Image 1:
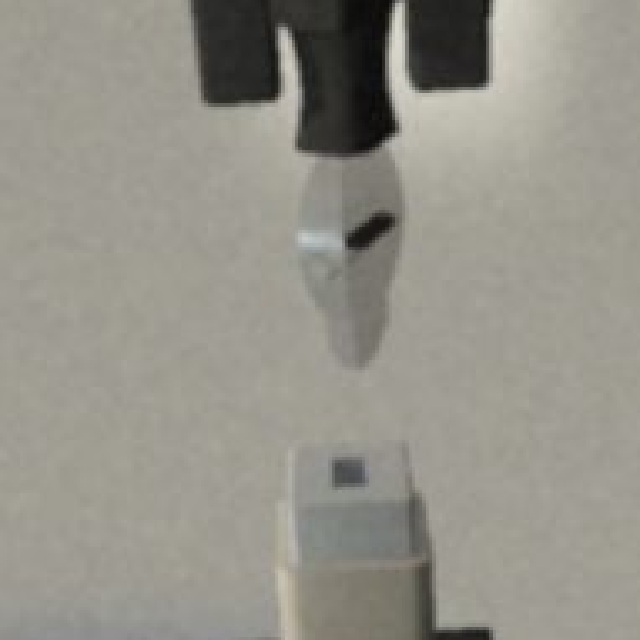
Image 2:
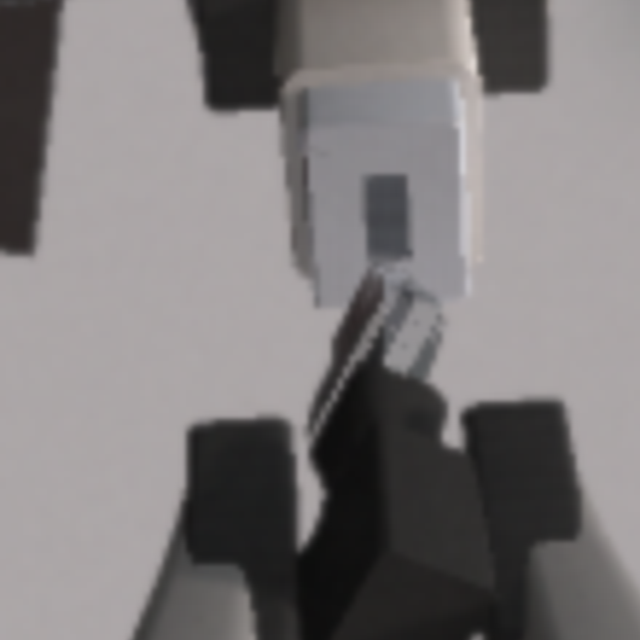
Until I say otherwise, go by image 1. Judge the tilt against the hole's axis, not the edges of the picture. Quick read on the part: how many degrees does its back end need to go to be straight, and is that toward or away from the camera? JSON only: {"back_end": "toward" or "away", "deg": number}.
{"back_end": "away", "deg": 8}
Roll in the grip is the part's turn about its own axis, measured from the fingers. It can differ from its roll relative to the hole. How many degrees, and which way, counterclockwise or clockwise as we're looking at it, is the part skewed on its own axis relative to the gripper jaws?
29 degrees clockwise
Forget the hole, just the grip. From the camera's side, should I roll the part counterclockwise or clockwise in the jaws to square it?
counterclockwise
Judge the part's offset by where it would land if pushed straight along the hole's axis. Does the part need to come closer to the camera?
No.
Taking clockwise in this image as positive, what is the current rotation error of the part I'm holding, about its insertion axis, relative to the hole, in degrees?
+29°
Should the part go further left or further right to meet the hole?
left
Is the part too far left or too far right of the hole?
right
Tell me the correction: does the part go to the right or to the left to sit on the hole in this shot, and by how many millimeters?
To the left, 1.7 millimeters
